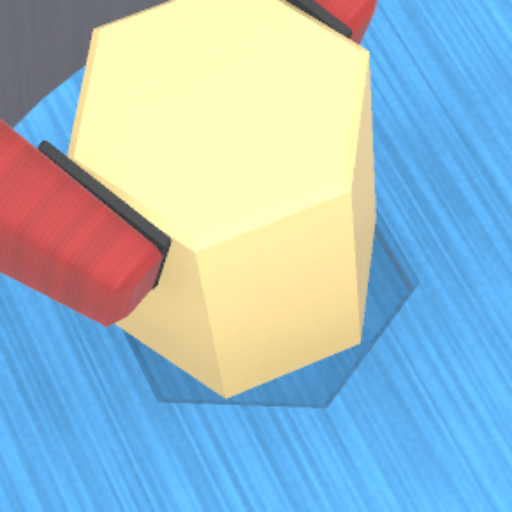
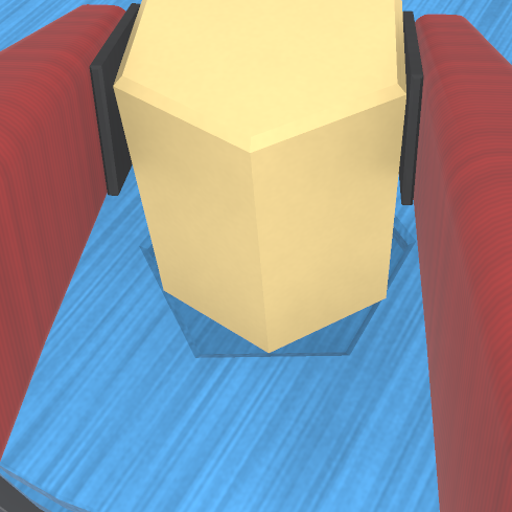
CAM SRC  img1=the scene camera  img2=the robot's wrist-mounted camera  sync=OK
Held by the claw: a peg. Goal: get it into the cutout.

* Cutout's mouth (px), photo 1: x=256, y=276
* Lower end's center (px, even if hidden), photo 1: x=246, y=271
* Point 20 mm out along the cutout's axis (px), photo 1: x=240, y=196
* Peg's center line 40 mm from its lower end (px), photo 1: x=220, y=111
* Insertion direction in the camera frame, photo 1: [0.01, 0.53, 0.85]
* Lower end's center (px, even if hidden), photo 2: x=279, y=245
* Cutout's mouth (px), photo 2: x=277, y=243
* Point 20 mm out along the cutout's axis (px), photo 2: x=267, y=160
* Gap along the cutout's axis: 1.0 mm
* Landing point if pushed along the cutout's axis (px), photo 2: x=280, y=249
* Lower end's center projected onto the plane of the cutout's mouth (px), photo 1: x=247, y=275
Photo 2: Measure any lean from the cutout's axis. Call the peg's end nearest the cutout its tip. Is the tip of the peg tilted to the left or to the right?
The tip is tilted to the left.
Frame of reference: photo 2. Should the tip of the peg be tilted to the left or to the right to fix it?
The tip should be tilted to the right.
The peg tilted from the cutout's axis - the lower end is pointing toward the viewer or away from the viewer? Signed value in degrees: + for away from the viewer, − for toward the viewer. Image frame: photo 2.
-2
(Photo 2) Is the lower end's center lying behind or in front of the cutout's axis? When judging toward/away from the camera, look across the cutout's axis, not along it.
In front
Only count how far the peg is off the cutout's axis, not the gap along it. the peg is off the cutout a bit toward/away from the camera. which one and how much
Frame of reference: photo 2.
toward, 1.1 mm
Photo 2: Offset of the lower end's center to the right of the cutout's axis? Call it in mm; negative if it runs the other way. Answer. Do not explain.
0.4
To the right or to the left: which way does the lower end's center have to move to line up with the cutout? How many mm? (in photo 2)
Left, 0.4 mm
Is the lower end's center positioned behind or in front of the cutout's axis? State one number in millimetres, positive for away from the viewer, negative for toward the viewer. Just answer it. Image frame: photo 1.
0.4
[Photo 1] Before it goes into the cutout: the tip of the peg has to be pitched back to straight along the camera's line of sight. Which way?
Toward the lens
